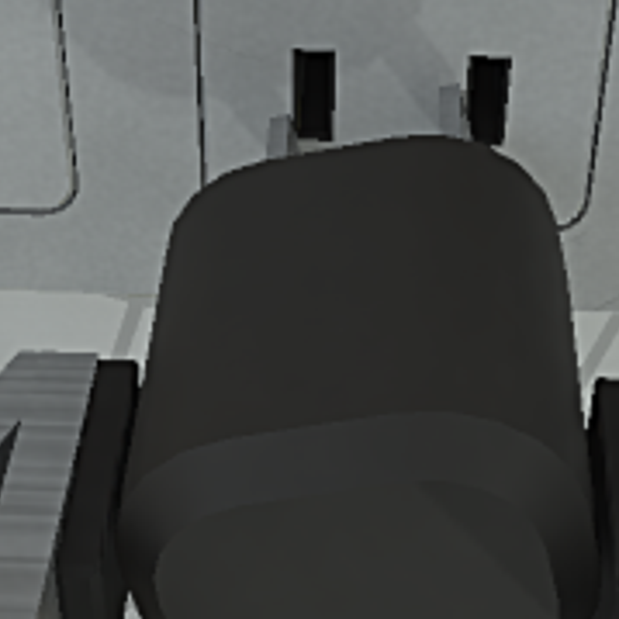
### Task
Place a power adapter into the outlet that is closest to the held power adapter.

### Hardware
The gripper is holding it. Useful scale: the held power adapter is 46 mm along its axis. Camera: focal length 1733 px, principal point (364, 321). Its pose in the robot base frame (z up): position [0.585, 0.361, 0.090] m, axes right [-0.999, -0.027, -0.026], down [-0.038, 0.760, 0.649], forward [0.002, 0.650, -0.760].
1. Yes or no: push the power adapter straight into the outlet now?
No. Turn the power adapter 14° clockwise, as seen from its rear end. Shift the power adapter 1.9 mm right and 2.9 mm to the near side. Then push it straight in.
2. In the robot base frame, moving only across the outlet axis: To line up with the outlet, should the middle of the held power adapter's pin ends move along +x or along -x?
-x
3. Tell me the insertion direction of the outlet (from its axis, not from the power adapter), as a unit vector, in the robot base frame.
[0.00, 0.00, -1.00]
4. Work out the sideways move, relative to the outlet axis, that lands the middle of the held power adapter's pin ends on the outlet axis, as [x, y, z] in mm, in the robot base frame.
[-1.9, -2.9, 0.0]
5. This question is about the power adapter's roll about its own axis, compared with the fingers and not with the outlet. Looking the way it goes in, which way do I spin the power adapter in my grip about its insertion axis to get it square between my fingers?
Clockwise
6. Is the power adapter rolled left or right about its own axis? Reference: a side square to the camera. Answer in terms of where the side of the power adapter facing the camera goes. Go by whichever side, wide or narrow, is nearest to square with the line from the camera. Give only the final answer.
left
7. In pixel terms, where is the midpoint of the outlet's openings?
(399, 99)
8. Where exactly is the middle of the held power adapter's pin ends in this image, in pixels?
(373, 133)
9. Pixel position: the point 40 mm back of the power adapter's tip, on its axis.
(361, 519)
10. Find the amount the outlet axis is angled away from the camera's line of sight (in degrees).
33°
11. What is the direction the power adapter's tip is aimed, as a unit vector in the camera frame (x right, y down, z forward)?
[0.02, -0.63, 0.78]
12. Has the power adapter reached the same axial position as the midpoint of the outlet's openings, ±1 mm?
yes
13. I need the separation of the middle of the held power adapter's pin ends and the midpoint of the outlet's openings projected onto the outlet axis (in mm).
0.3 mm
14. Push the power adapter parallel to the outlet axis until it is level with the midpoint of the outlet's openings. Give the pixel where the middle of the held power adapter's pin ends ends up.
(373, 131)
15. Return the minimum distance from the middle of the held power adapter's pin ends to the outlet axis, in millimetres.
3.5 mm
